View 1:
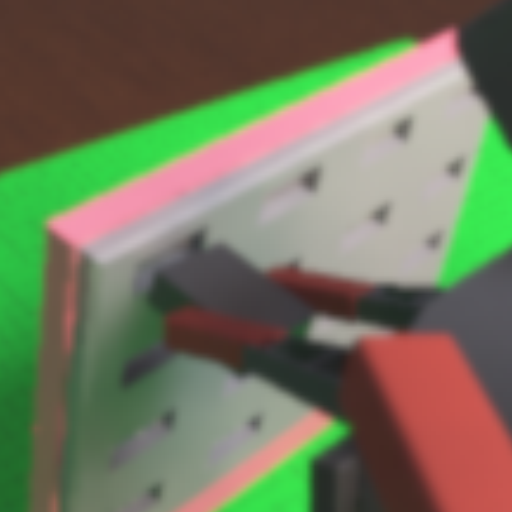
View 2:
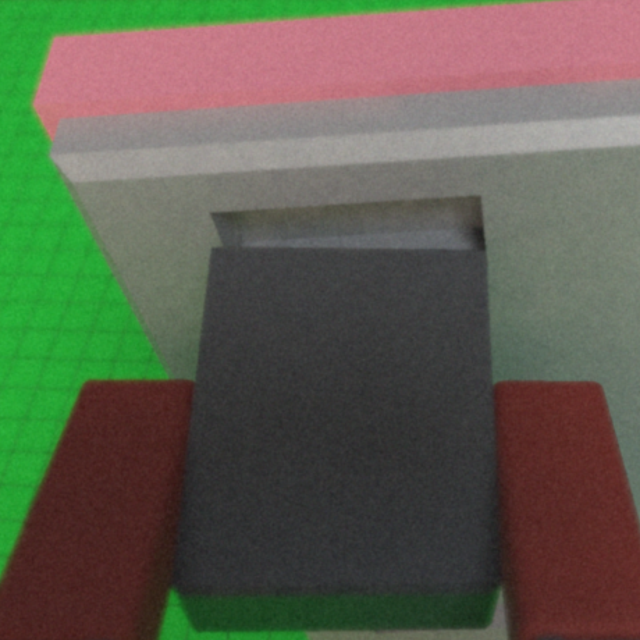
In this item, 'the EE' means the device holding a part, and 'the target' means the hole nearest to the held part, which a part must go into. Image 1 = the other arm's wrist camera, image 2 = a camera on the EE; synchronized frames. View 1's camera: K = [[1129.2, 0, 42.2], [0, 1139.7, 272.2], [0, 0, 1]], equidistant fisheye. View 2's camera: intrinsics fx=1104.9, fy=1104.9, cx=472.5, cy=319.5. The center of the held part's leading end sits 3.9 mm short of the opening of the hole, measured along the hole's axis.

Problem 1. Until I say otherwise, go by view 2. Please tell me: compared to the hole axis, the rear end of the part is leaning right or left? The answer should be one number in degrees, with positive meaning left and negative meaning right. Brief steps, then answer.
Leading end at [351, 275]
20 mm back along its center line: [344, 495]
If it were straight, that would be at [339, 487]
The difference has a component of 5.6 px right
At about 13.58 px/mm, that's 5.6 / 13.58 = 0.4 mm
Its rear end leans asin(0.4 / 20) = 1° that way, so its leading end points left
Answer: -1
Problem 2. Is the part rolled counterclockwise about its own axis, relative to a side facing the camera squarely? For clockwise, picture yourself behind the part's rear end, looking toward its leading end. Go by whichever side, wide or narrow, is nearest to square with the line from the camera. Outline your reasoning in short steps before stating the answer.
Across its leading end, its midline runs from [225, 274] to [475, 277]
Square to the camera, that would run from [225, 271] to [475, 280]
So it's rolled about 3° counterclockwise
Answer: Yes
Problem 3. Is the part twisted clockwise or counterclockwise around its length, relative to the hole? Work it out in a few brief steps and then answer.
Across its leading end, its midline runs from [225, 274] to [475, 277]
Matched to the hole, that would run from [228, 284] to [475, 267]
So it's rolled about 8° clockwise
Answer: Clockwise
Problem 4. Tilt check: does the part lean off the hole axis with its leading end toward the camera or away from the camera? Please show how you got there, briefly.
If it were straight, the part would be seen about 51° from end-on
It's seen about 55° from end-on
Its rear end leans 55 - 51 = 4° away from the camera, so its leading end points toward the camera
Answer: Toward
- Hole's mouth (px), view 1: [170, 260]
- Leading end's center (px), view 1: [183, 269]
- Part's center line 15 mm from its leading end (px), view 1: [232, 308]
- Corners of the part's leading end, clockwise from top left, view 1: [155, 268], [218, 242], [208, 269], [146, 297]
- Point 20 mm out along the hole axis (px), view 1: [236, 308]
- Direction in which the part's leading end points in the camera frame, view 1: [-0.65, -0.55, 0.52]
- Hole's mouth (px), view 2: [353, 241]
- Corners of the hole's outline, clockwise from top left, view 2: [209, 212], [480, 194], [488, 268], [237, 283]
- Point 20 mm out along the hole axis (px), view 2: [341, 442]
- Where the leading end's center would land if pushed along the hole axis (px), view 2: [353, 240]
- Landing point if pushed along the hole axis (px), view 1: [170, 260]
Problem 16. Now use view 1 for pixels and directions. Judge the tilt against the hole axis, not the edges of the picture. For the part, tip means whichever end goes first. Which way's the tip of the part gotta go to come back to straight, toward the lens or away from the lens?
Away
